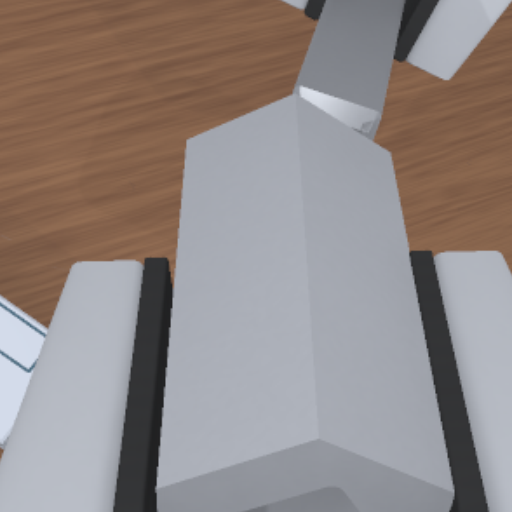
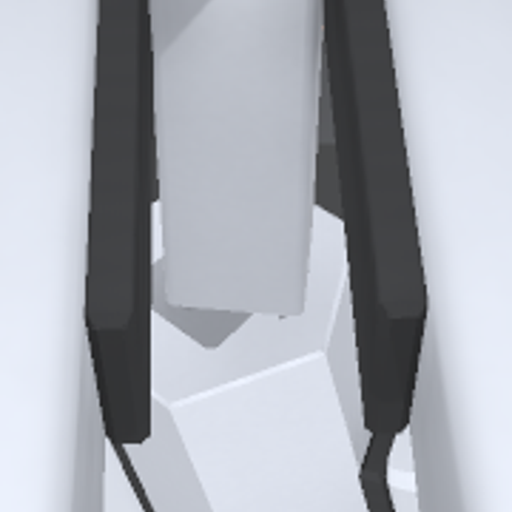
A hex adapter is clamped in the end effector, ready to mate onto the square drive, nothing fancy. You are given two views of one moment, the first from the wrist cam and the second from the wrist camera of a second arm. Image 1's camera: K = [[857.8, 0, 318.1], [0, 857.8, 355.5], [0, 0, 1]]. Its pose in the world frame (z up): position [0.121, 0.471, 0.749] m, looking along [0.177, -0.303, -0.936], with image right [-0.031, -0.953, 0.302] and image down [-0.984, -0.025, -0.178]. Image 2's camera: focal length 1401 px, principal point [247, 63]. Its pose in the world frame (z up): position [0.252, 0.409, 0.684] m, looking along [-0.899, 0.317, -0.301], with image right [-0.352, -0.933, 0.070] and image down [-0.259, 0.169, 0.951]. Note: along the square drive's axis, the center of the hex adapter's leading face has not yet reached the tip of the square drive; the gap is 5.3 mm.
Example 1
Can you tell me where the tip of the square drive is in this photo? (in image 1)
[324, 145]
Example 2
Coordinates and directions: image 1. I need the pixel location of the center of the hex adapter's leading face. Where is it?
[285, 192]
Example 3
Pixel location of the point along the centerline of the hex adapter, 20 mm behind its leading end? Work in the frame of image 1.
[291, 331]
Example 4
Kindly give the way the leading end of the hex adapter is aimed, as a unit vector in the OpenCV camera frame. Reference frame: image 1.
[-0.05, -0.74, 0.67]
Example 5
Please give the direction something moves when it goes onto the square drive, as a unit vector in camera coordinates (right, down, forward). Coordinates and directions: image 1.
[0.15, -0.70, 0.70]
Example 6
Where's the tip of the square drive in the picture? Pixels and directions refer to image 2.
[241, 271]
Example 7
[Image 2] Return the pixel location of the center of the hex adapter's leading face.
[213, 277]
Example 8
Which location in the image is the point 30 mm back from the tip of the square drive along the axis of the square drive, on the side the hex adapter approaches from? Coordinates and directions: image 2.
[242, 490]
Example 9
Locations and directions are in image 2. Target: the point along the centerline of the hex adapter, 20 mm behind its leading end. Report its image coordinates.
[266, 427]
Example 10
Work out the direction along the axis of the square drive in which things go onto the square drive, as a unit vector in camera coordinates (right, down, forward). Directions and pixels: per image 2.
[0.00, -0.73, -0.69]
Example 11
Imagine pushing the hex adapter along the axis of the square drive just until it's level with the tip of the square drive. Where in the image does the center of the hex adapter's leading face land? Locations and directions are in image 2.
[212, 232]
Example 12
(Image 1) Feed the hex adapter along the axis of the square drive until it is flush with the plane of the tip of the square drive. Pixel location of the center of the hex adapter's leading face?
[294, 164]
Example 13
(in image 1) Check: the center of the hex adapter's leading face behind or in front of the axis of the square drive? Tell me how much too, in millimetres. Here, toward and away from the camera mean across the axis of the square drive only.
3.4 mm behind
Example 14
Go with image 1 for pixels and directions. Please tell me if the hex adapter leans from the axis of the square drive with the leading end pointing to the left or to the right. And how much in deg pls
12° left
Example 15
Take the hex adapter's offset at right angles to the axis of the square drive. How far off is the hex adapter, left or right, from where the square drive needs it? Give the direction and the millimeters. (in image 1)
2.5 mm left
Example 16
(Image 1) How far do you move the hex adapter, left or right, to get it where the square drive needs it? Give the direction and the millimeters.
2.5 mm right
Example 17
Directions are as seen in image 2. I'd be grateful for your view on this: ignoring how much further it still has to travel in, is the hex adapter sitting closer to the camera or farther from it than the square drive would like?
farther
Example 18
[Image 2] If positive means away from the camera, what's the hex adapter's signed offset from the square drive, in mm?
+3.7 mm
